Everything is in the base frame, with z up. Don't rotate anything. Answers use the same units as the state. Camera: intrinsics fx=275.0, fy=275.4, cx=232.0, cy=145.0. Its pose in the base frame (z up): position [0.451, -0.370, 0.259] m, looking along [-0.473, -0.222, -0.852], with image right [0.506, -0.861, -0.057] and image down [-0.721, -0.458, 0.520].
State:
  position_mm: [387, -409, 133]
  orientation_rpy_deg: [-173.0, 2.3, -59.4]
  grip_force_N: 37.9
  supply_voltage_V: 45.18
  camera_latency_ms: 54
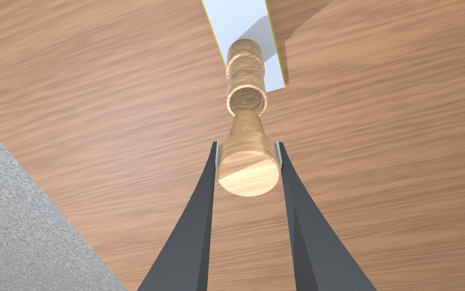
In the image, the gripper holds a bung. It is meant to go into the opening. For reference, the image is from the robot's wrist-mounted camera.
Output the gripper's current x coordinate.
387 mm
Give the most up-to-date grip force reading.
37.9 N
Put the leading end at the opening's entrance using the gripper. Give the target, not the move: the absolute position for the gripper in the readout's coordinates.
[393, -405, 123]
